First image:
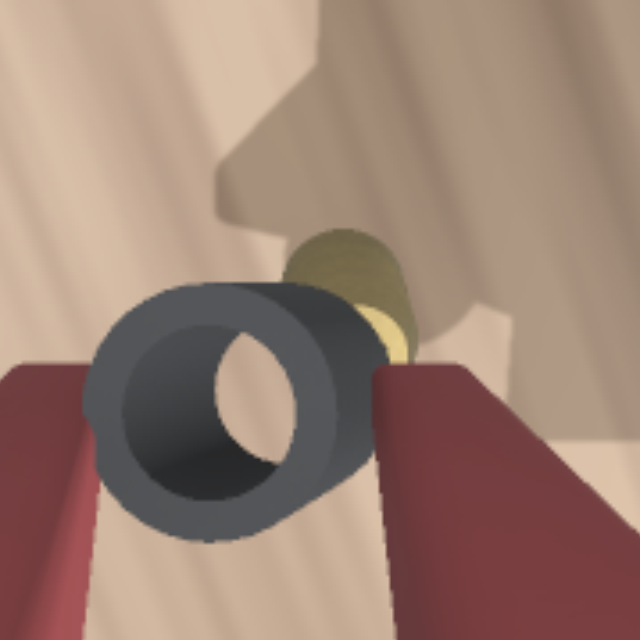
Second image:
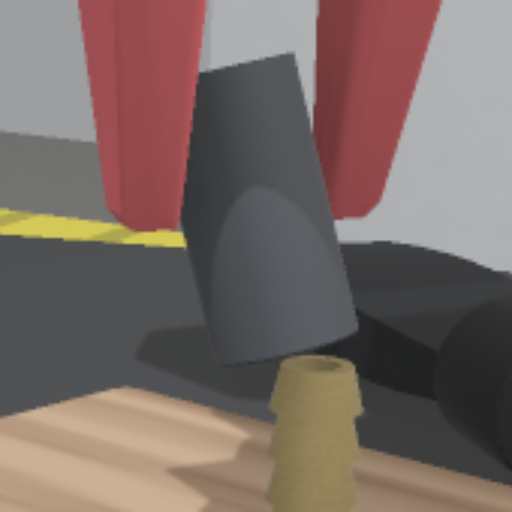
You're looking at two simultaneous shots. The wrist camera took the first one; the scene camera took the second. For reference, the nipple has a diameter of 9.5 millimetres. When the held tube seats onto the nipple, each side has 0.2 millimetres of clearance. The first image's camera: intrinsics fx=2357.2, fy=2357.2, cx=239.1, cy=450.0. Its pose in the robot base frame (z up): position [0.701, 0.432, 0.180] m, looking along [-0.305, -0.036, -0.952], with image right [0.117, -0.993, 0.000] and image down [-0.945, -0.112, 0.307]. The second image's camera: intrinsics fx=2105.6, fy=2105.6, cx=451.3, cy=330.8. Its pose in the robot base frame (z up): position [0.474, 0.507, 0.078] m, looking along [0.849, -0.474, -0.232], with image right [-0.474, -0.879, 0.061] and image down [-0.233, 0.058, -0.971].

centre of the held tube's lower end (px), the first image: (287, 390)
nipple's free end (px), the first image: (354, 357)
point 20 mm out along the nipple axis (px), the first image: (369, 447)
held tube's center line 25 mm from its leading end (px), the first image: (217, 410)
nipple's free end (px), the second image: (318, 364)
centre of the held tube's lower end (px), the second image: (287, 347)
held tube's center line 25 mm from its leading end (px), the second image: (227, 98)
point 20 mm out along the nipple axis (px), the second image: (327, 167)
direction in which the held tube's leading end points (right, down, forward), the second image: [0.22, 0.97, 0.14]
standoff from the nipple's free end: 2.6 mm
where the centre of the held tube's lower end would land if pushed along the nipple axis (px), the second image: (286, 372)
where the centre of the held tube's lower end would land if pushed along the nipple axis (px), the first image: (286, 379)
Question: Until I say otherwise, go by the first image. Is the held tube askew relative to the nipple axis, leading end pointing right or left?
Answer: right
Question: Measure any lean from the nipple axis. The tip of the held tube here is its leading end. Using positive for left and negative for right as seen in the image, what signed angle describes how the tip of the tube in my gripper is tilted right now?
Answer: -8°
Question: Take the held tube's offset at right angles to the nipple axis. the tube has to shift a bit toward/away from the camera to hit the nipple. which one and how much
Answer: toward, 1.0 mm
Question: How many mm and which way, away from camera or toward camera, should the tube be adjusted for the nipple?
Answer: 1.0 mm toward the camera.
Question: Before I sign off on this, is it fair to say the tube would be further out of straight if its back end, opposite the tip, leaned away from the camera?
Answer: No
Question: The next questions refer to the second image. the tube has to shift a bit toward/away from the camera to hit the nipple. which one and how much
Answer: away, 3.8 mm
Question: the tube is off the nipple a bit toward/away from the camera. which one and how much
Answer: toward, 3.8 mm
